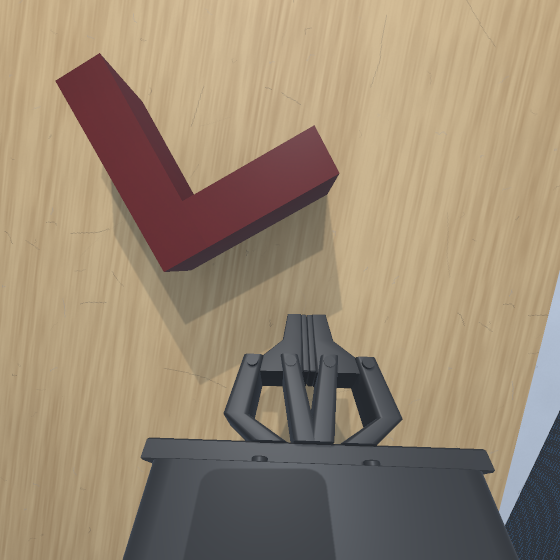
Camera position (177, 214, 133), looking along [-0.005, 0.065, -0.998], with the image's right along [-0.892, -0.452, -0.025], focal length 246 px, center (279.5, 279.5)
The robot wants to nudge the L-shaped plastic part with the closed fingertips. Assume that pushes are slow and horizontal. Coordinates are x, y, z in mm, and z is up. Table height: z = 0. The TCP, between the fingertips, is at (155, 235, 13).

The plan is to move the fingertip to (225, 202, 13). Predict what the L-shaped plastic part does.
It slides along with almost no turn.
